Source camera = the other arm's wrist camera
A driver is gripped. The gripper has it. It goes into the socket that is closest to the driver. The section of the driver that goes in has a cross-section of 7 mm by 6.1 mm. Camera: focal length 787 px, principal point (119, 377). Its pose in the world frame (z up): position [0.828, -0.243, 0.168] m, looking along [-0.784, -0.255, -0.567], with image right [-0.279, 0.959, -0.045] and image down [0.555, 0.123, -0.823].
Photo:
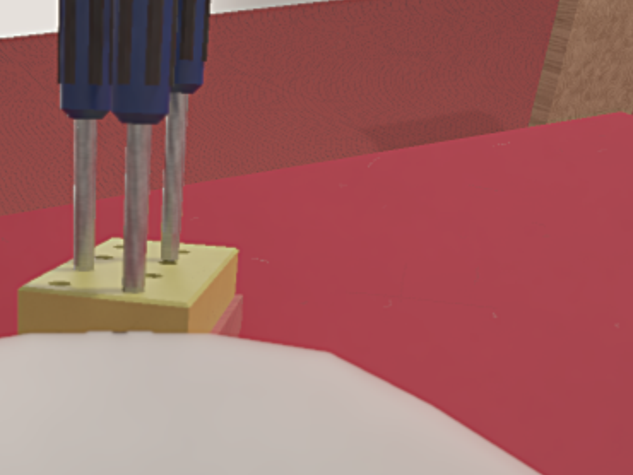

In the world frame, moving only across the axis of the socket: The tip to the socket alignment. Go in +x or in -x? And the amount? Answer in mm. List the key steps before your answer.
Move right ≈ -0.5 mm, along [-0.21, 0.98, -0.06]
Move away from the camera ≈ -5.2 mm, along [-0.94, -0.21, -0.26]
x: -0.5 × -0.21 + -5.2 × -0.94 = 5.0 mm
=> +x, 5.0 mm

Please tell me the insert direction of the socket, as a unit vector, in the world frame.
[0.27, 0.00, -0.96]

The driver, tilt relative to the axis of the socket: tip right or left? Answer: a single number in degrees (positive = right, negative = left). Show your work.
Tip at (169, 259)
50 mm back along its center line: (177, 111)
If it were straight, that would be at (177, 111)
The difference has a component of 0.0 px left
At about 3.0 px/mm, that's 0.0 / 3.0 = 0.0 mm
Its back end leans asin(0.0 / 50) = 0° that way
=> 0

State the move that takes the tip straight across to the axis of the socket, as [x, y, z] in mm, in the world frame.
[5.0, 0.6, 1.4]

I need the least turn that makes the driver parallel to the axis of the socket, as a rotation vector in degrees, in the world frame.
[0, 0, 0]

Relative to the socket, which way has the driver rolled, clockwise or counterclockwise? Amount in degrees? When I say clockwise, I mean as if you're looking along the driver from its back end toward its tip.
Can't tell exactly from this view: somewhere between 21° clockwise and 20° counterclockwise. I'd look again from closer, or from another side.

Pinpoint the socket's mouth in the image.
(167, 262)

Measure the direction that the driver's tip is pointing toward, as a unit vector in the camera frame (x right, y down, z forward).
[-0.03, 0.94, 0.34]

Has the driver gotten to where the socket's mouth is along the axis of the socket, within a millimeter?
Yes

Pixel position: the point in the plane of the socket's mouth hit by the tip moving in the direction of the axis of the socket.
(169, 260)
